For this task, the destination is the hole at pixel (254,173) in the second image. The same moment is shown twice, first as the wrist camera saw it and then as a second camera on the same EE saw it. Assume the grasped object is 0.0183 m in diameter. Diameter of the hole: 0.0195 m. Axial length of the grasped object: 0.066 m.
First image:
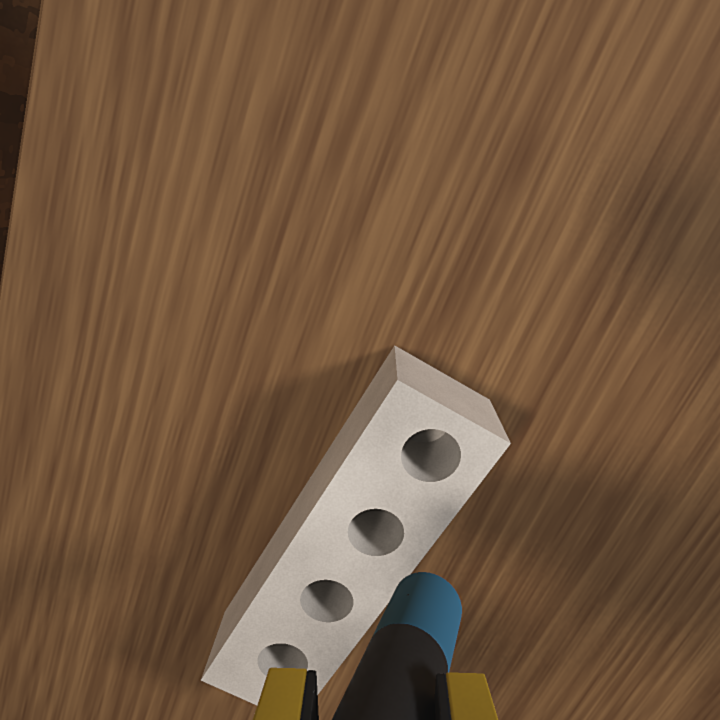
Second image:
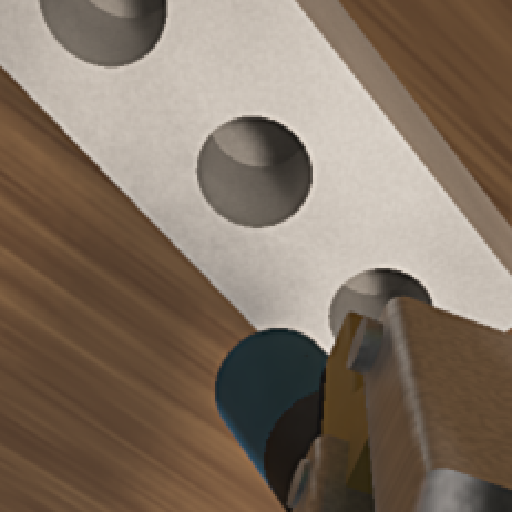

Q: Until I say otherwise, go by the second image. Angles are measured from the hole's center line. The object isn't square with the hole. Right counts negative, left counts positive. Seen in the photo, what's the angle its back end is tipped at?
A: -18°
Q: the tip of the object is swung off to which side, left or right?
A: left
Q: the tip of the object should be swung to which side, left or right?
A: right
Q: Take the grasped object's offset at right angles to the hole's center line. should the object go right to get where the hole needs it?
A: no
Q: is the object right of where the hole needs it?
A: yes
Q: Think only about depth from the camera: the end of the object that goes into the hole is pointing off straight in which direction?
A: Away from the camera
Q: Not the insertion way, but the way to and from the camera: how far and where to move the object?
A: 15.7 mm closer to the camera
